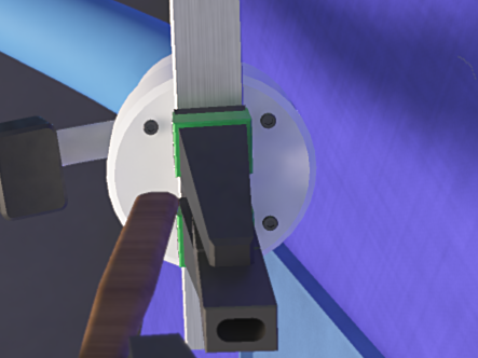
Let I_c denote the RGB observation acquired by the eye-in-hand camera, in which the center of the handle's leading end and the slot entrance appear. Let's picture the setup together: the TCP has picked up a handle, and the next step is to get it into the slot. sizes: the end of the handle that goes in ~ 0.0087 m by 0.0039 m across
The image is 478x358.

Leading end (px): x=158, y=197
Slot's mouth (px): x=241, y=330
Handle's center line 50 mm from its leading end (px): x=126, y=288
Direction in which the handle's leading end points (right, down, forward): [0.22, -0.29, 0.93]
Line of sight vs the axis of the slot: 24 deg
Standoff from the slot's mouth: 8.3 mm
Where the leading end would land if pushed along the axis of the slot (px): x=158, y=185
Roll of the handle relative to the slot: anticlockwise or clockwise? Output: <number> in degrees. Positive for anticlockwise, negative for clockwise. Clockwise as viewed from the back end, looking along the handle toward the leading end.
0
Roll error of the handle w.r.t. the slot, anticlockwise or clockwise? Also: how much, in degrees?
0 deg
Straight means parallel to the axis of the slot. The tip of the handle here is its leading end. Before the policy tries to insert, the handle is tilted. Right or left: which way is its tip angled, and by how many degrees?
Right, 6 degrees
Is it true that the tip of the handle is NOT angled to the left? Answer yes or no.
yes
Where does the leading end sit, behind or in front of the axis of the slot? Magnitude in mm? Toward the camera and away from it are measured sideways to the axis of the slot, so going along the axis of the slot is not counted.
In front, 33.9 mm
